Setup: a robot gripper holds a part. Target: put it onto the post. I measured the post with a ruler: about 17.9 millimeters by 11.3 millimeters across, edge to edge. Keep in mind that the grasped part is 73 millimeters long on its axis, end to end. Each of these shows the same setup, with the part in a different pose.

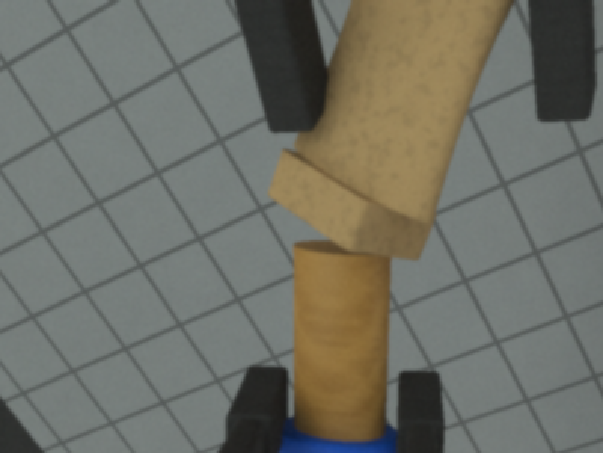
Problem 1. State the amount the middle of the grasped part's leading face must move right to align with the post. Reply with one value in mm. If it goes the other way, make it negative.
0
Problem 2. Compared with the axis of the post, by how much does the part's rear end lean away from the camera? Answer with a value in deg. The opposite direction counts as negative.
-2
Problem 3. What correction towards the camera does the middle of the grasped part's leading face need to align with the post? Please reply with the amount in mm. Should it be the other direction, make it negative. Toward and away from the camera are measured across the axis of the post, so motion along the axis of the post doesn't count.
-6
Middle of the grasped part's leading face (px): (342, 227)
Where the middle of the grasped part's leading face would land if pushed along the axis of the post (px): (341, 254)

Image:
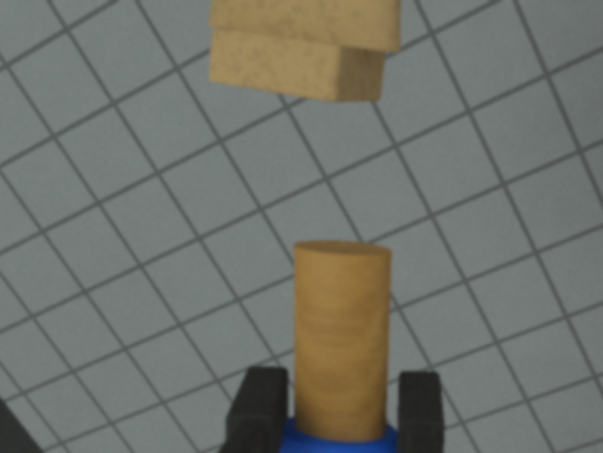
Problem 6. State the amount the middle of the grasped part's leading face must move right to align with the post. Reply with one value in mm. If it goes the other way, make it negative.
8
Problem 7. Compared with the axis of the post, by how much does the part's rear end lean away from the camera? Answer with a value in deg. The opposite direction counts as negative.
-1
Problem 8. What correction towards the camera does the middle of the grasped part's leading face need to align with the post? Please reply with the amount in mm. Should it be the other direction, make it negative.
-2
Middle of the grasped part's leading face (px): (295, 91)
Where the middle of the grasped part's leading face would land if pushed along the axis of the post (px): (295, 249)

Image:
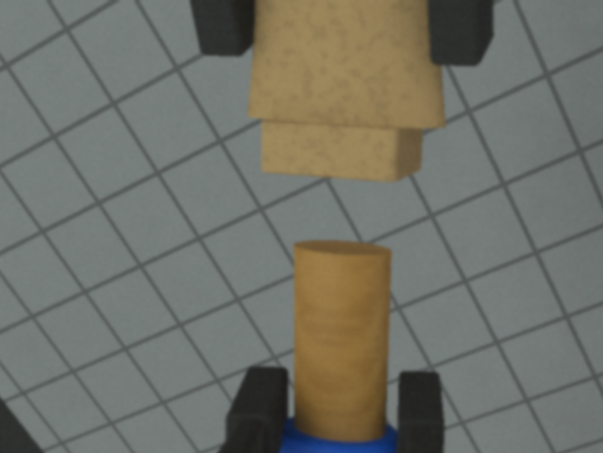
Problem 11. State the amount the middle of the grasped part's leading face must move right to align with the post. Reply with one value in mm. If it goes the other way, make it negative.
0
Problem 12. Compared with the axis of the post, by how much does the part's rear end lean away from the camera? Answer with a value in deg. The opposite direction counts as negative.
0
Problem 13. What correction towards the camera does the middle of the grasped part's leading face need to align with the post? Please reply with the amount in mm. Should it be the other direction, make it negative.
0
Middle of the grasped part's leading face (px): (343, 171)
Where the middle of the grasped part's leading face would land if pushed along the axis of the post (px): (342, 247)

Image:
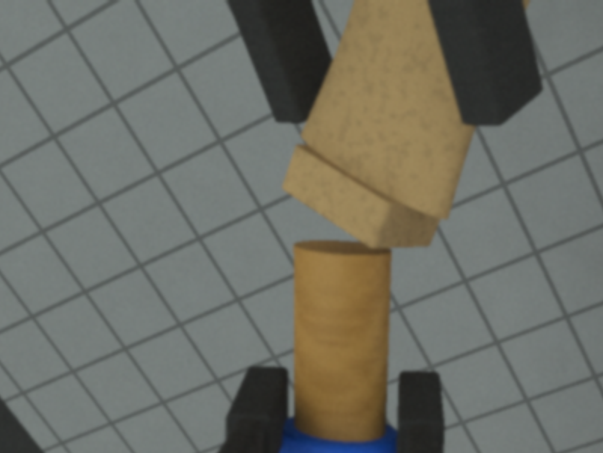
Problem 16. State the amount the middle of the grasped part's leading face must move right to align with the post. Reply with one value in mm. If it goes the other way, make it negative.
-2
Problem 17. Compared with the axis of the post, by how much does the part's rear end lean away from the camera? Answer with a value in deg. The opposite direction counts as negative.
-7
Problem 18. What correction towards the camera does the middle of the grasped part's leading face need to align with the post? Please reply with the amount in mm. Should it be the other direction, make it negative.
3
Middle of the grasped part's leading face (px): (355, 217)
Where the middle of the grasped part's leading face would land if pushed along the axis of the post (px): (355, 243)
